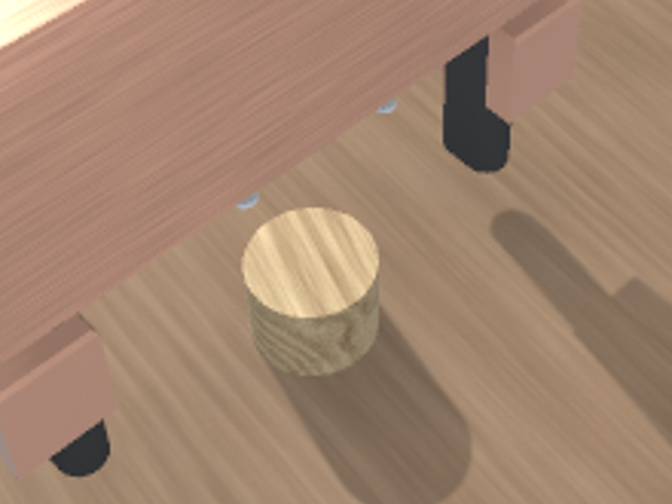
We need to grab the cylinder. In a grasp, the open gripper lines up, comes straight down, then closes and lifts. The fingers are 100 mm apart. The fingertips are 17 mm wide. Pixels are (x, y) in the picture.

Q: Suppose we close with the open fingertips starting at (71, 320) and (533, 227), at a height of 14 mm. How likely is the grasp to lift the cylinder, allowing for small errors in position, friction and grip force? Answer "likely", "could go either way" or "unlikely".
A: likely
